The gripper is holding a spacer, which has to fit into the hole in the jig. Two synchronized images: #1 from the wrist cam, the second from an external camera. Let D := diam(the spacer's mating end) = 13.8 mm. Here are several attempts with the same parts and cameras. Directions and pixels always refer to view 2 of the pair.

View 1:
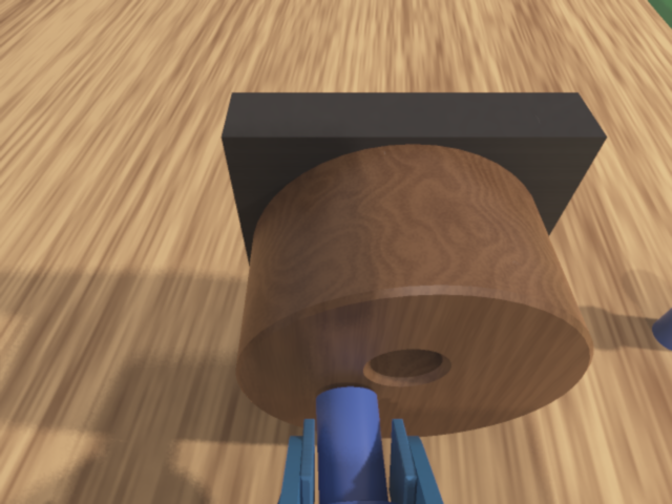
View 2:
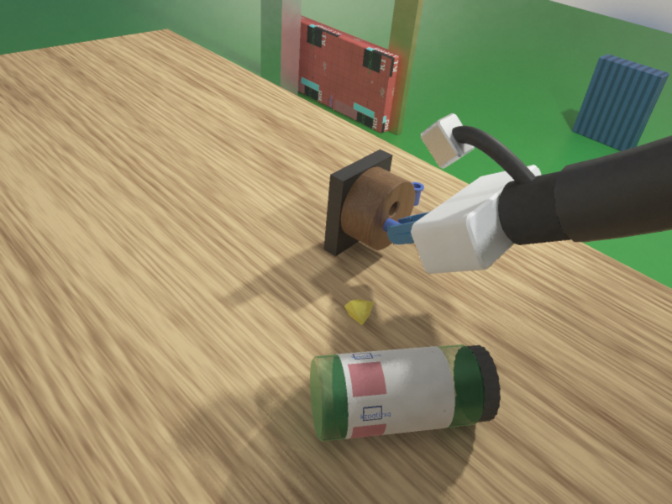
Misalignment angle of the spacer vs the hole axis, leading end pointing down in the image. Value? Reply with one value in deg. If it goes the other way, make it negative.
0.7

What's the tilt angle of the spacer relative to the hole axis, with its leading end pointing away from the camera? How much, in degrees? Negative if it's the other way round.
-2.4

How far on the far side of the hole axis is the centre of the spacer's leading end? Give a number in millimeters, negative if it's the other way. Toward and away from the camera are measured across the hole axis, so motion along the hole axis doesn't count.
-2.8
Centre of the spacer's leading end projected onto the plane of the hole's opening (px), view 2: (385, 223)
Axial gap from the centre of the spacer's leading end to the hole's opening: 1.8 mm

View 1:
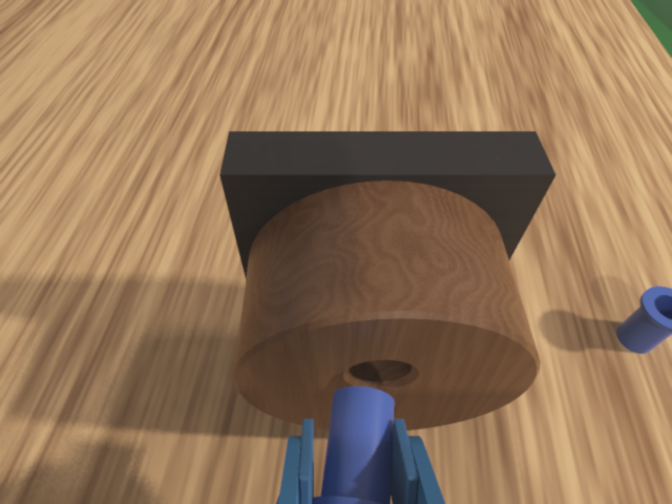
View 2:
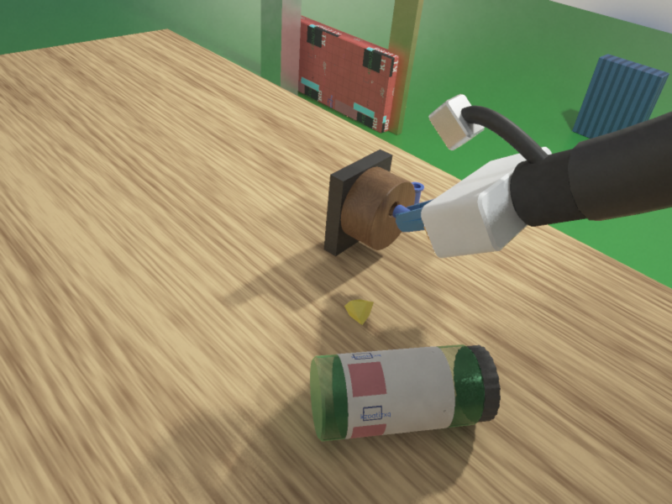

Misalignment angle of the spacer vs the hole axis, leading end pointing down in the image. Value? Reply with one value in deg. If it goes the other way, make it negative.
-3.1

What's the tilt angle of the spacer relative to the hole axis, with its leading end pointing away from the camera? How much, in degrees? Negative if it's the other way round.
7.2

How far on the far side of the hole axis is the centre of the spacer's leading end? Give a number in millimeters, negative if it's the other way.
-5.9
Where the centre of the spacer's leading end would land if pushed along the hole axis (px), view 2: (391, 208)
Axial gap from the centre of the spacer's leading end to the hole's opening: 6.9 mm

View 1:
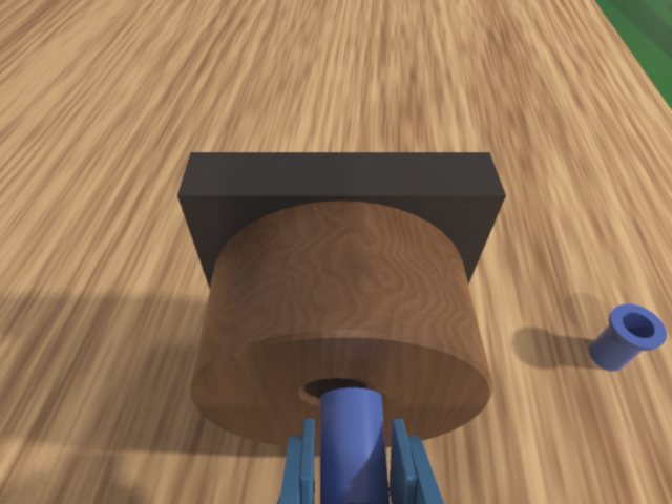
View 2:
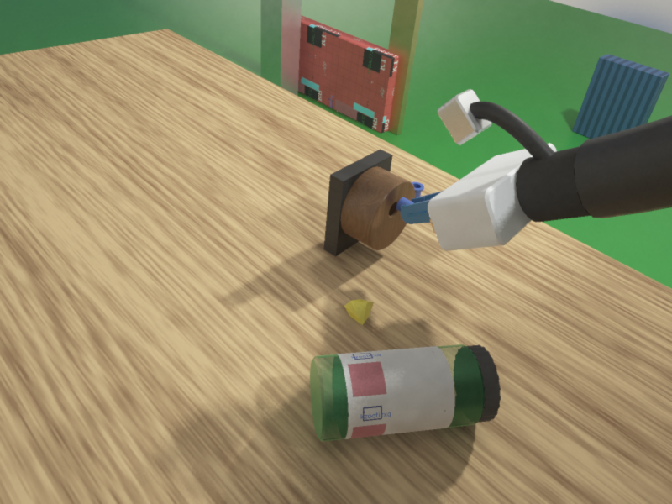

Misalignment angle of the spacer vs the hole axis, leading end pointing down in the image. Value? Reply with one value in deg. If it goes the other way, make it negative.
-2.6

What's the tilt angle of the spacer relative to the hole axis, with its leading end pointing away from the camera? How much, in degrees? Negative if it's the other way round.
-2.1

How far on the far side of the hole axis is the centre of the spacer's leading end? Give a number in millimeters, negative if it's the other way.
-1.6
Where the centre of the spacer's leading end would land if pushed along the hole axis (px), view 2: (397, 201)
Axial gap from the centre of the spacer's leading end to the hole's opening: 4.1 mm

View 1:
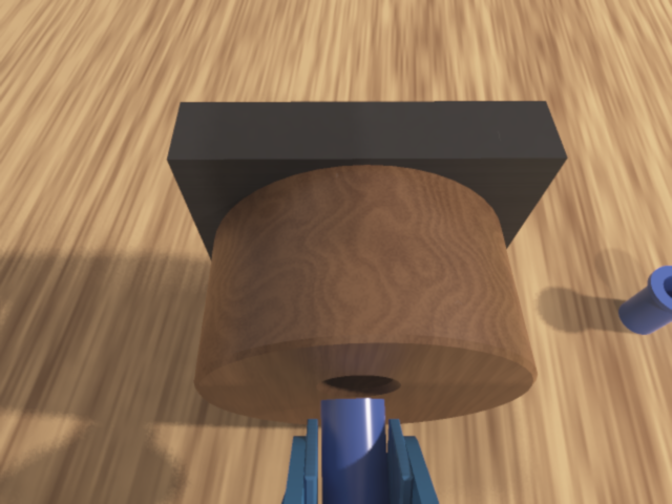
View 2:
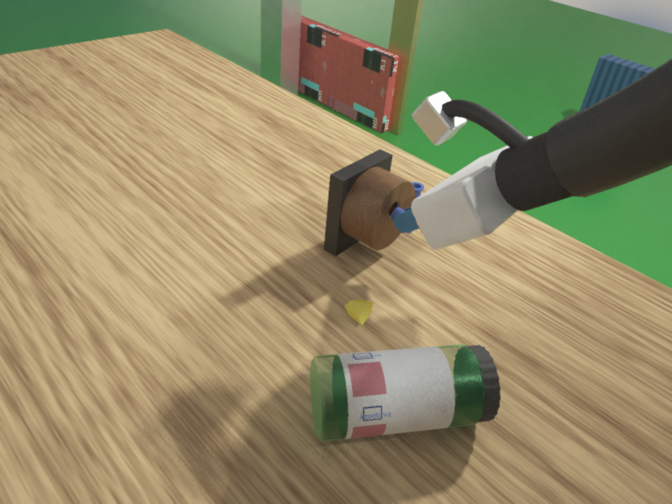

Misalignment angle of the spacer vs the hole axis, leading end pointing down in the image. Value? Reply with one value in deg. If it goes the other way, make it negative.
-8.0

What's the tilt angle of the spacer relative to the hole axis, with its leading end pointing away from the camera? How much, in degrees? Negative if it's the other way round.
-6.5

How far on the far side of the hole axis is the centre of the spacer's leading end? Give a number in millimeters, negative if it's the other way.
0.4
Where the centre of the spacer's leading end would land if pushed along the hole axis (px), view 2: (393, 211)
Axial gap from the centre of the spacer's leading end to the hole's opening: 2.2 mm

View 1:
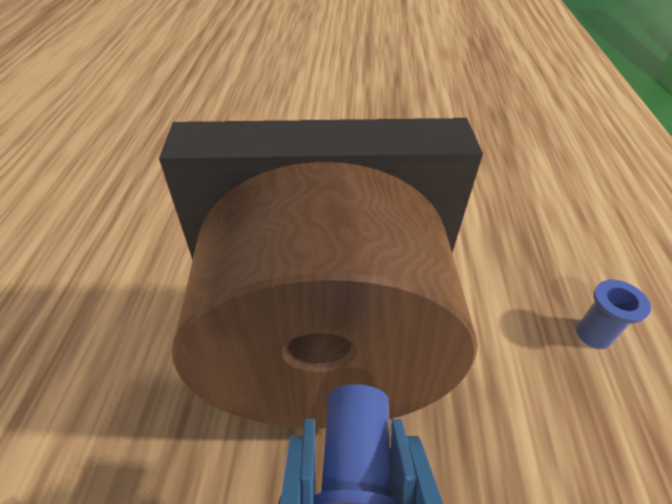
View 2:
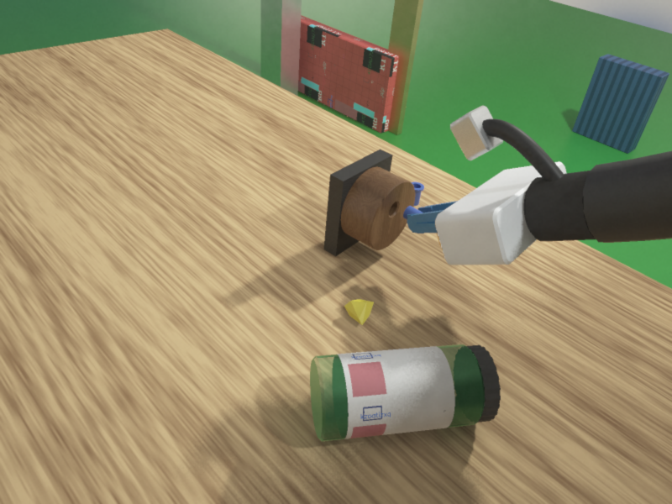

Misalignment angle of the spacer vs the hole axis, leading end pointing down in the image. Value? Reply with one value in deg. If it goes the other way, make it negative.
-1.9

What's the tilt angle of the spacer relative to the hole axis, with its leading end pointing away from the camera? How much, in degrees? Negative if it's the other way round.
5.8

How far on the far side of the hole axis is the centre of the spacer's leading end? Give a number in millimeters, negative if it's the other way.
8.1
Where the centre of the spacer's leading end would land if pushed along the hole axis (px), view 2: (398, 207)
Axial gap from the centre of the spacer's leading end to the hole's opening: 10.9 mm
